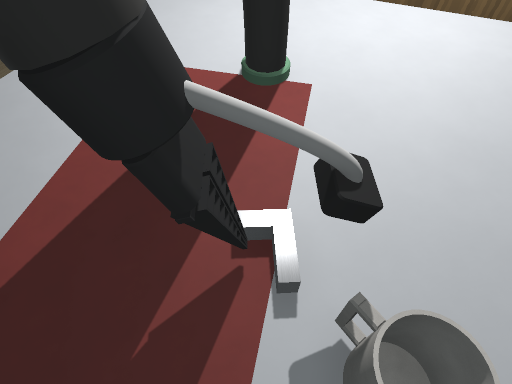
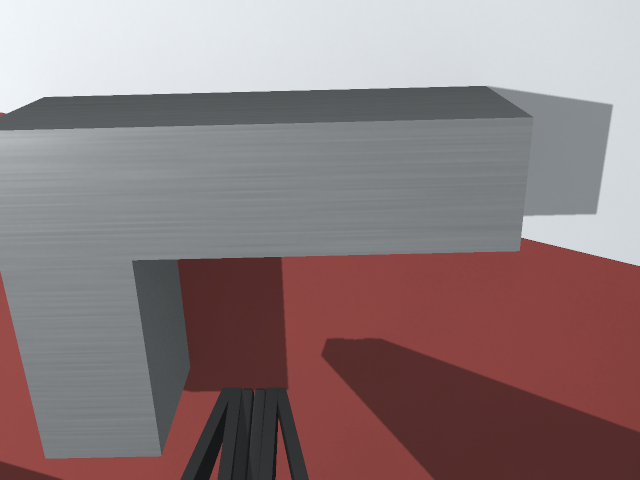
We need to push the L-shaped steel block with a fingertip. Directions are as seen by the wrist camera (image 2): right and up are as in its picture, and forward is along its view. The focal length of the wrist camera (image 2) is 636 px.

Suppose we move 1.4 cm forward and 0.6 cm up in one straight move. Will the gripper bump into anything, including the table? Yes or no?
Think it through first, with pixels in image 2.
Path of the gripper's tip: [255, 395] to [261, 351]
Height above the table: 2.5 cm to 0.9 cm
Nothing is in the way.
Answer: No

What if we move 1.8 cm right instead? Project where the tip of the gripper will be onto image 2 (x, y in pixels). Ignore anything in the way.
[348, 395]

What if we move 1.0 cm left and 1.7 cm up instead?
[202, 307]
